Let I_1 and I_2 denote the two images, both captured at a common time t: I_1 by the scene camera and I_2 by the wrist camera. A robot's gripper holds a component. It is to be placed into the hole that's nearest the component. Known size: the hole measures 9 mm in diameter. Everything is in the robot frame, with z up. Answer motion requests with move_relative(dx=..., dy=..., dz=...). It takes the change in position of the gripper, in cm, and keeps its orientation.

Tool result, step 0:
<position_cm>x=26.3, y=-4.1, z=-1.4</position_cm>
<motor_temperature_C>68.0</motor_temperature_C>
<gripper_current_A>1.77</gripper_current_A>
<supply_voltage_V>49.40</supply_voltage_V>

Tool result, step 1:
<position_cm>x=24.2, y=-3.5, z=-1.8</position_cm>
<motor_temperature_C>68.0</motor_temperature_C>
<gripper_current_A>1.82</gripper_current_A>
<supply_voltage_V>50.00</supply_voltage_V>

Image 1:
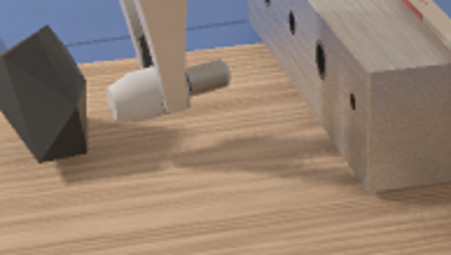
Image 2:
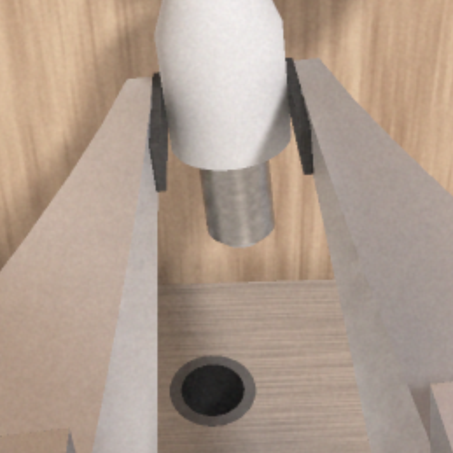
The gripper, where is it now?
x=24.2, y=-3.5, z=-1.8
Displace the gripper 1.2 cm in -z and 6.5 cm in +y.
move_relative(dx=0.0, dy=6.5, dz=-1.2)
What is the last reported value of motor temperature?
68.0 C
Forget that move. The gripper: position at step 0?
x=26.3, y=-4.1, z=-1.4
